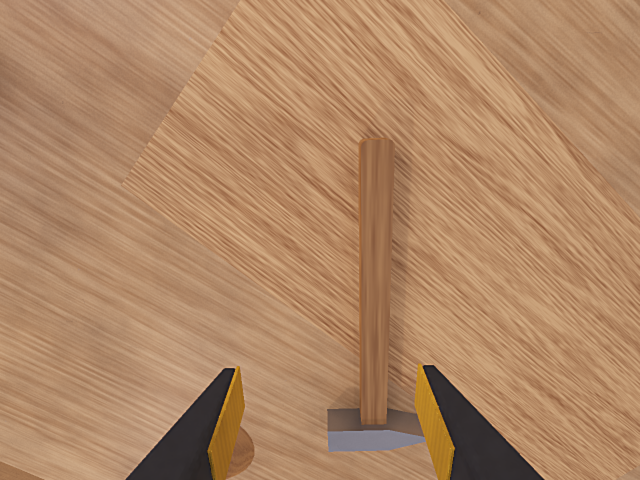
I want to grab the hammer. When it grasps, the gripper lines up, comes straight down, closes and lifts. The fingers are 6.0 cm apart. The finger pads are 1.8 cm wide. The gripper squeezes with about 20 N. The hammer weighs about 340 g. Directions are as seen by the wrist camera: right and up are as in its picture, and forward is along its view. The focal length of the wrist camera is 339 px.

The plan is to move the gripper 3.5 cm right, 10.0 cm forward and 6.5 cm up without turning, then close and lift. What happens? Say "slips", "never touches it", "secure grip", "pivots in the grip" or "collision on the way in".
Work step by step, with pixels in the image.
Open fingertips: (332, 218) and (426, 215)
Their height above the table: 2.3 cm
Way in: clear.
Between the pads: nothing. They close 0.5 cm short of it.
Answer: never touches it

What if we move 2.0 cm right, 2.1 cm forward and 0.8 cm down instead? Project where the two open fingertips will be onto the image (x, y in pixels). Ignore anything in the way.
(303, 383) and (450, 381)

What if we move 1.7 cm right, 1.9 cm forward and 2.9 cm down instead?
(294, 437) and (444, 435)

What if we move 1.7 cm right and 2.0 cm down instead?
(290, 445) and (464, 443)

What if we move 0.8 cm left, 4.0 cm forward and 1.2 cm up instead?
(245, 323) and (373, 321)
